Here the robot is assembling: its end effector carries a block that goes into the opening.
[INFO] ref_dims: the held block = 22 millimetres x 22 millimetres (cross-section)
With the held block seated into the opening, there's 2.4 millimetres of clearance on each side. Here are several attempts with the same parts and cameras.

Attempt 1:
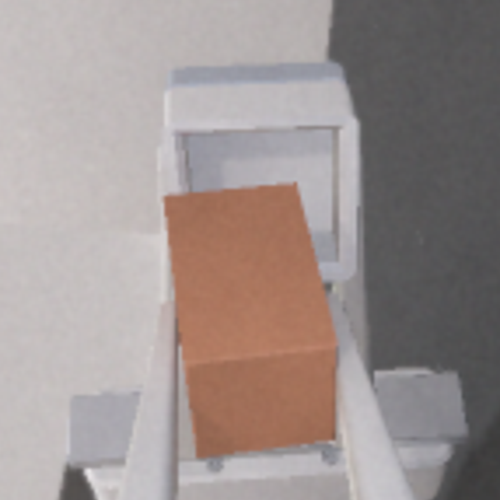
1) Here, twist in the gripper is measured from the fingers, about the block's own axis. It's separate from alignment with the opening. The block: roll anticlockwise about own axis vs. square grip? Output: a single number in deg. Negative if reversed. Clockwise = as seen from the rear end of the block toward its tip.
-0.3
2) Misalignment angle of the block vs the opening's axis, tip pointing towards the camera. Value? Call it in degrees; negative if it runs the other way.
+8.8
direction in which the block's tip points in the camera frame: [-0.18, -0.77, 0.61]

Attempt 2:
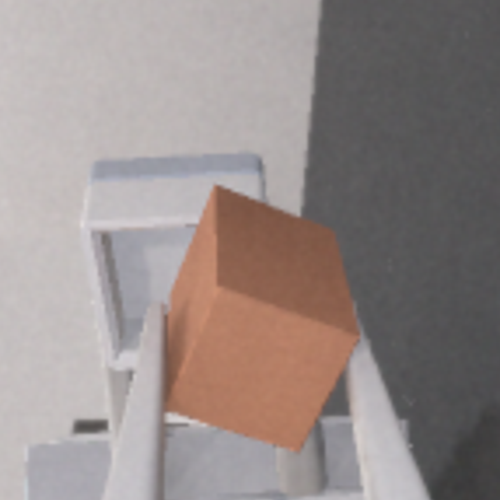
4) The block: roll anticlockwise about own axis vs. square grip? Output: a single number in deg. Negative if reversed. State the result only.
-25.9
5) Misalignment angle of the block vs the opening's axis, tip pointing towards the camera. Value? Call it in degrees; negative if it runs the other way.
-7.1
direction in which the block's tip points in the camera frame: [-0.10, -0.58, 0.81]

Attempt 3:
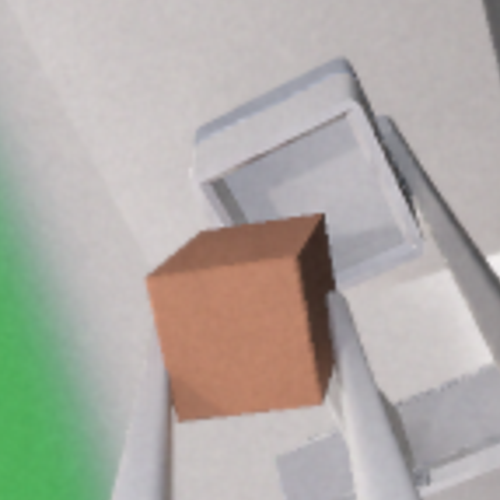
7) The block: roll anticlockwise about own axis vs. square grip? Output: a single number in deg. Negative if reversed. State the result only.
+6.8
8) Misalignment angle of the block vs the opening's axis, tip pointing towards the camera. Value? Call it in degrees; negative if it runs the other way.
-17.1
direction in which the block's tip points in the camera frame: [0.09, -0.37, 0.92]

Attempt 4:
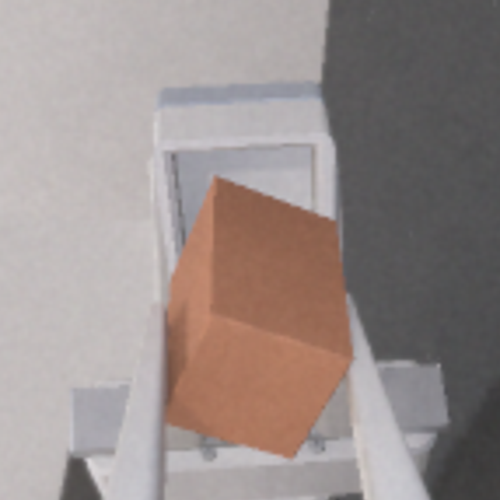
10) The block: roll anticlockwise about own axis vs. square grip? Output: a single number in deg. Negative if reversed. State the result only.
-25.3
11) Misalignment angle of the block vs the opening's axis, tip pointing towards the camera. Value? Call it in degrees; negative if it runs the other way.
+0.5
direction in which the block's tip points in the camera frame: [-0.07, -0.69, 0.72]
